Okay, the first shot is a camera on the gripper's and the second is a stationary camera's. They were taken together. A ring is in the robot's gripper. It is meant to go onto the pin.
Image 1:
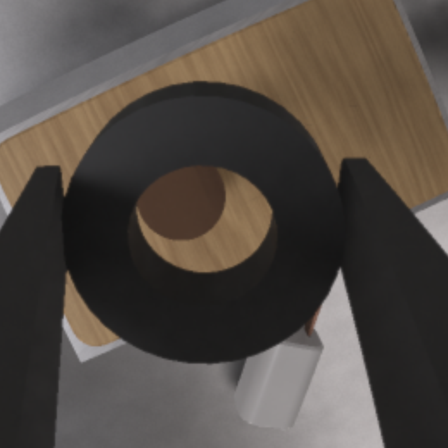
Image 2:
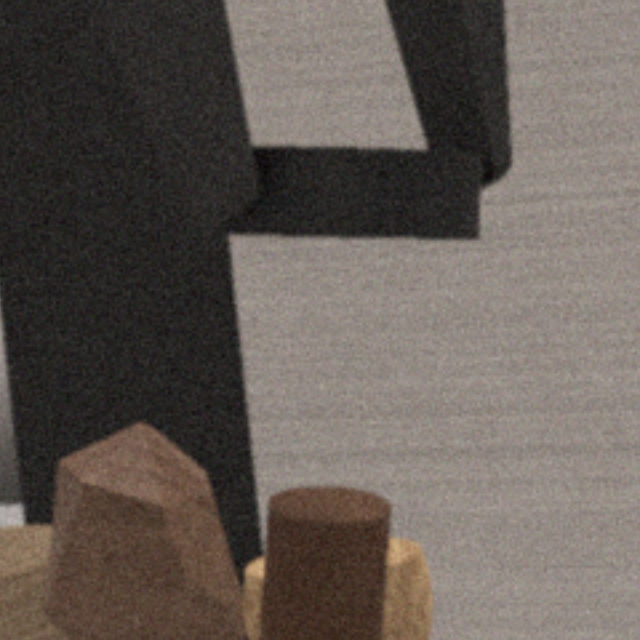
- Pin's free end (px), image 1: [181, 196]
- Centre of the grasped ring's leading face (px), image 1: [204, 209]
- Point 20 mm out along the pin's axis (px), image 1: [182, 208]
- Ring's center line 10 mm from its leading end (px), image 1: [203, 228]
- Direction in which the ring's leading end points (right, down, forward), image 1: [0.08, -0.37, 0.93]
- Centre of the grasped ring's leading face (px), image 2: [342, 236]
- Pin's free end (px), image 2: [330, 504]
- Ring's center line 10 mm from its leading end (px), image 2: [344, 177]
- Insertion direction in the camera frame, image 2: [-0.09, 0.98, 0.15]
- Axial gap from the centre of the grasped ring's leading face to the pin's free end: 48.7 mm
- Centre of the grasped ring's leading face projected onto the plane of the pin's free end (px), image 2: [323, 512]
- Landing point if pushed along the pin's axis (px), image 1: [196, 181]

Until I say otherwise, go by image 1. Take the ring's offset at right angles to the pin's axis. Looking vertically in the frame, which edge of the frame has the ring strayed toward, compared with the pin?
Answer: The top edge

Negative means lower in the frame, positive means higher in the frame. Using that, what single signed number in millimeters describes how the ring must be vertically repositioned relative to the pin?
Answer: -3.6 mm

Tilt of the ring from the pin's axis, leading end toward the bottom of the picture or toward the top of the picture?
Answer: Up

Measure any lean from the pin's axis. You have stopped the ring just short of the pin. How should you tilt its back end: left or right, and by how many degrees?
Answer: Right, 4°

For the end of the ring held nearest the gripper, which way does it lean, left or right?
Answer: left

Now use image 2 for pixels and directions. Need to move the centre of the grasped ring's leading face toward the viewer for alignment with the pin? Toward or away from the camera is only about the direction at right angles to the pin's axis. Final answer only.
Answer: No

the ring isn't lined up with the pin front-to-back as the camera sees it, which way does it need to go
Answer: back, away from the camera

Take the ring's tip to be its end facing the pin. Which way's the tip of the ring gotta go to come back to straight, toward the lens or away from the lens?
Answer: Away
